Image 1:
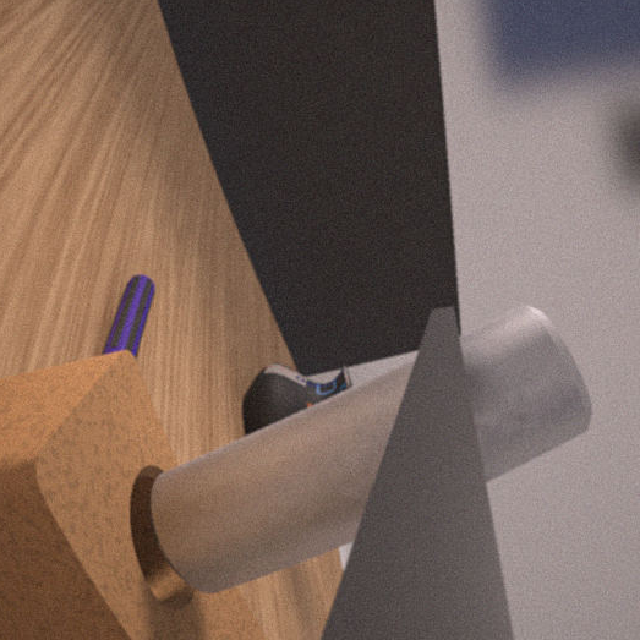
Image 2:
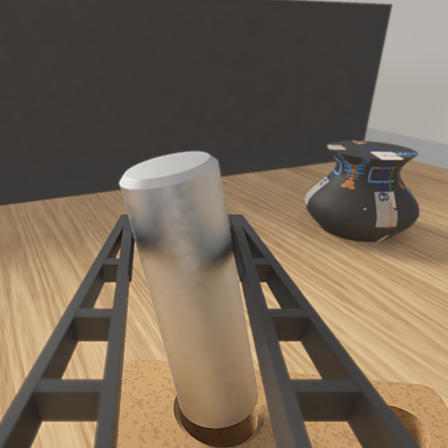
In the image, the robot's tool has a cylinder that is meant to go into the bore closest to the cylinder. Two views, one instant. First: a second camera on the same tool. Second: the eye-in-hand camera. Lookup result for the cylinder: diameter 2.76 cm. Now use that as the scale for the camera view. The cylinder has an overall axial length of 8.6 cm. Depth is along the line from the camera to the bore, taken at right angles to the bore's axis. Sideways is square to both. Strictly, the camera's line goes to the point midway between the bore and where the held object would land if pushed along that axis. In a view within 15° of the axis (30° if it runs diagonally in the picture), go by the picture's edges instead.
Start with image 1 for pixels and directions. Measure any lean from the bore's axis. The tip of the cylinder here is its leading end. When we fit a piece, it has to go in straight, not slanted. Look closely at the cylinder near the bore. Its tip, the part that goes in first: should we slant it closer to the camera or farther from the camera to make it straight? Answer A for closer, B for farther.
A
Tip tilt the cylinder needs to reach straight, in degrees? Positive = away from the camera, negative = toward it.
-7°
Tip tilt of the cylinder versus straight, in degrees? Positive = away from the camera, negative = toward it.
+7°
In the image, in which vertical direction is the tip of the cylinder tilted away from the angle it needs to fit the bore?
Down
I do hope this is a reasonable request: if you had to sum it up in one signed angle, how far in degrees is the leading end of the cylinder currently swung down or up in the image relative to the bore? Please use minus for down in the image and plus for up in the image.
-11°
